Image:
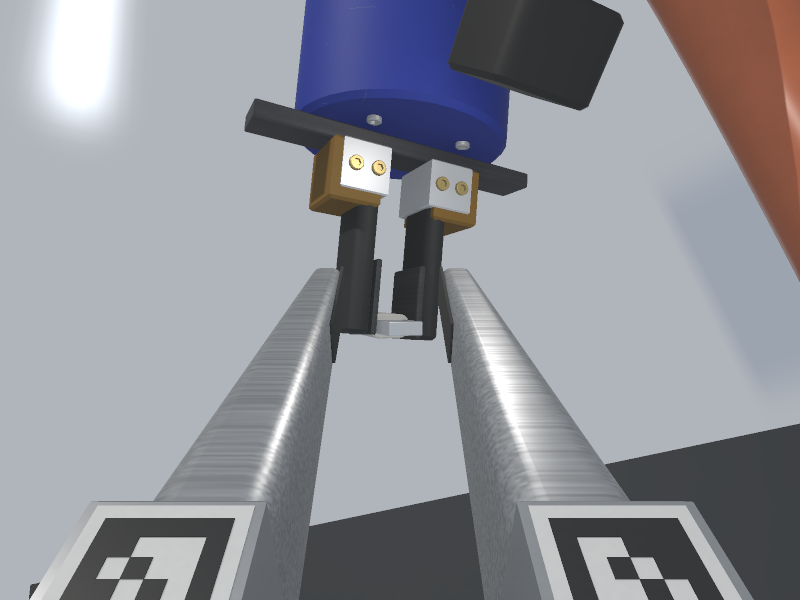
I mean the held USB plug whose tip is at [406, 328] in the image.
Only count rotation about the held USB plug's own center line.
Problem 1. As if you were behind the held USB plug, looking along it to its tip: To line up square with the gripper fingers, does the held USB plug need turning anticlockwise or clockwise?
Anticlockwise

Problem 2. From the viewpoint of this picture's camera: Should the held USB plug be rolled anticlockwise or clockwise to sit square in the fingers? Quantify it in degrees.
Clockwise, 6 degrees

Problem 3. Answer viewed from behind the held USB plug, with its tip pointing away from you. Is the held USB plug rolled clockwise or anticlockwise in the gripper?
Clockwise

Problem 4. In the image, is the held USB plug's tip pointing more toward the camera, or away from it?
Toward
